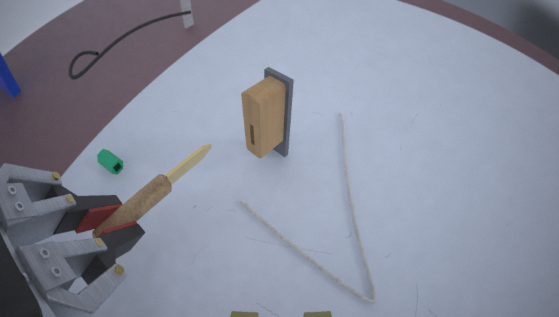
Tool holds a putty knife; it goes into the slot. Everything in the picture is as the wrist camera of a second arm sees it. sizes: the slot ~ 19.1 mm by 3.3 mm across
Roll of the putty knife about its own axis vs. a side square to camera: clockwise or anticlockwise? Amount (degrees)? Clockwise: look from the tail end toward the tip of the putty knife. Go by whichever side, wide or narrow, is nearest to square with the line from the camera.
anticlockwise, 17 degrees
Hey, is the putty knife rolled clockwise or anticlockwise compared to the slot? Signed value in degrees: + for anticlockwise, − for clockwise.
-21
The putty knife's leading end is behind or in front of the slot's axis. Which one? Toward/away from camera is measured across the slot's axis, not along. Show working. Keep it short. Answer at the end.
Tip at [210, 146], slot at [252, 135]
Gap along the axis ≈ 24.0 mm
Pushed straight in, it lands at [237, 126]
Its miss has a component of 6.8 px away from the viewer
Scale that way ≈ 0.65 px/mm
Offset = 6.8 / 0.65 = 10.5 mm
So: behind
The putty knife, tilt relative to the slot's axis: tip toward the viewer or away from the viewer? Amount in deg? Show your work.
If it were straight, the putty knife would be seen about 72° from end-on
It's seen about 71° from end-on
Its tail end leans 72 - 71 = 1° toward the viewer, so its tip points away from the viewer
So: away, 1 degree
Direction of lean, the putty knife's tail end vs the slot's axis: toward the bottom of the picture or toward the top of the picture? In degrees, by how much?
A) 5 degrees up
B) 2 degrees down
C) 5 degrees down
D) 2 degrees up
B
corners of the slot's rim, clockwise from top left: [249, 123], [253, 126], [254, 145], [251, 143]
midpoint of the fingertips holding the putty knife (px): [122, 222]
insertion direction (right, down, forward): [0.66, -0.57, 0.49]
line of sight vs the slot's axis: 63 degrees
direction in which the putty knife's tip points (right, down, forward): [0.64, -0.59, 0.49]
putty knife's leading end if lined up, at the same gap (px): [224, 156]
